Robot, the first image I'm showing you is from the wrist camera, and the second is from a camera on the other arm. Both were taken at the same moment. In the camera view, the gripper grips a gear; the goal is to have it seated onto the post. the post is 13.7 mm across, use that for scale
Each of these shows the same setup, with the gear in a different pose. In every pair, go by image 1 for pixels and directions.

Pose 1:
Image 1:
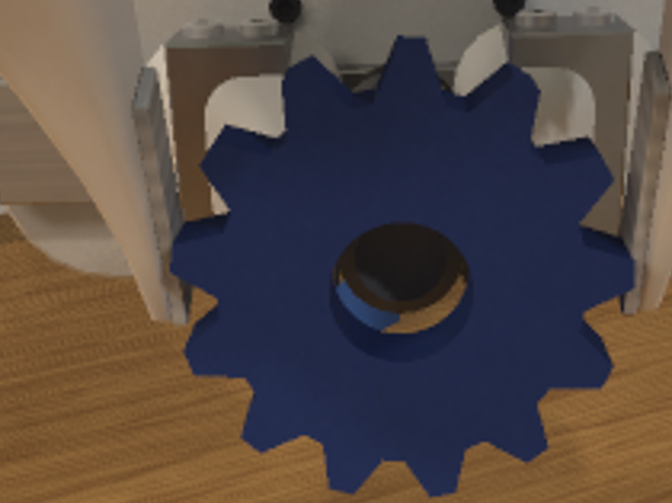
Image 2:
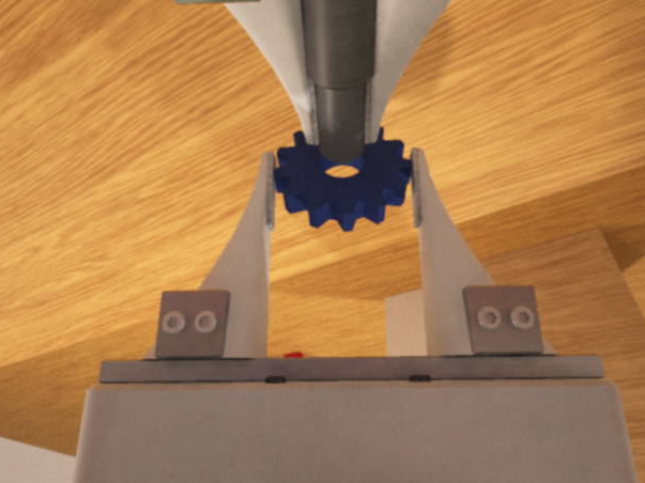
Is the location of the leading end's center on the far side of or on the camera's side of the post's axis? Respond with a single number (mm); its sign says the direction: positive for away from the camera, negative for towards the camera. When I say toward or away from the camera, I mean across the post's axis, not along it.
0.0

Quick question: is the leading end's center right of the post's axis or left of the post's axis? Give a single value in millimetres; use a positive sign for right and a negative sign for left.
0.0

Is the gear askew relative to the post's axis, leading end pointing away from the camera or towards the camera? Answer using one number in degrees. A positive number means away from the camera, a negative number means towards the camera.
0
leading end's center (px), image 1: [400, 268]
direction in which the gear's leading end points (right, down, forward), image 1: [0.03, -0.48, 0.88]

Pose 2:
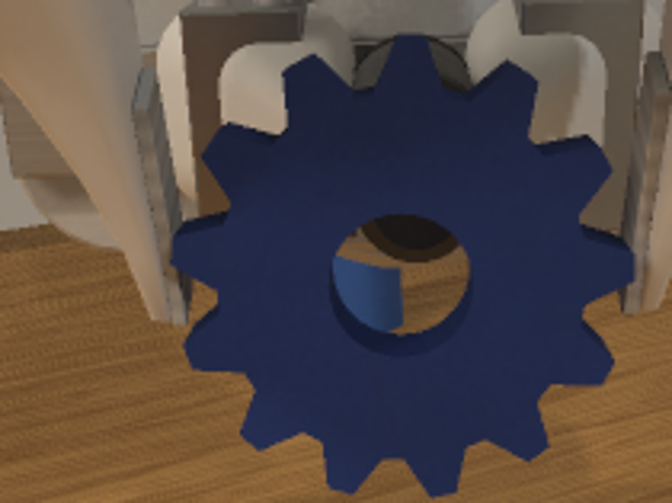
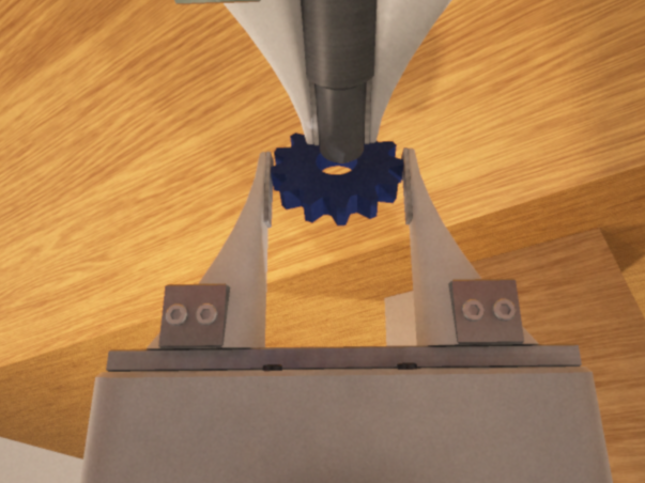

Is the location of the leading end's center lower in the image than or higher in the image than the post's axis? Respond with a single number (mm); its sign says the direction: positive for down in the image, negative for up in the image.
4.7

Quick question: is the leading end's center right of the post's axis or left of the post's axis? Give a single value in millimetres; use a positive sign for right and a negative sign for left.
-1.7

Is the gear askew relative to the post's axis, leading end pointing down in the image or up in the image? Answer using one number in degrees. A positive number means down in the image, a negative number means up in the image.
3
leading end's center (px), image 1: [401, 267]
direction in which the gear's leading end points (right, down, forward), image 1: [0.03, -0.41, 0.91]
